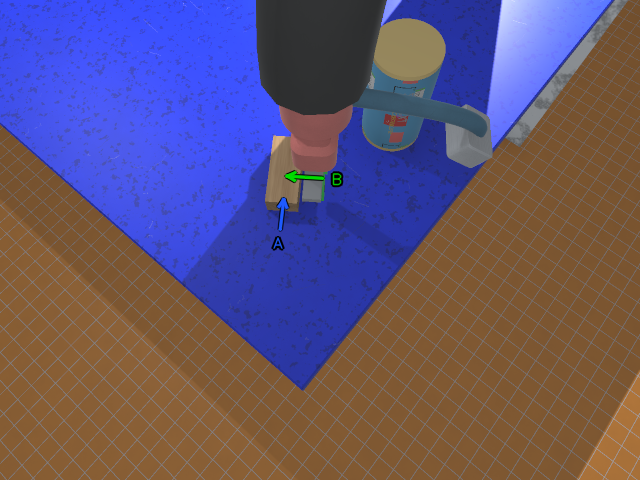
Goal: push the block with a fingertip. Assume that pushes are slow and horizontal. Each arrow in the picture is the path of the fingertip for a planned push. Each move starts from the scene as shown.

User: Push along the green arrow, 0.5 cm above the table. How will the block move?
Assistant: It slides along with almost no turn.

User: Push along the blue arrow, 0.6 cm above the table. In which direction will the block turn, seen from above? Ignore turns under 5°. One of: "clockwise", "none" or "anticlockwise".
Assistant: none

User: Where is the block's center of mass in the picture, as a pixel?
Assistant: (285, 173)
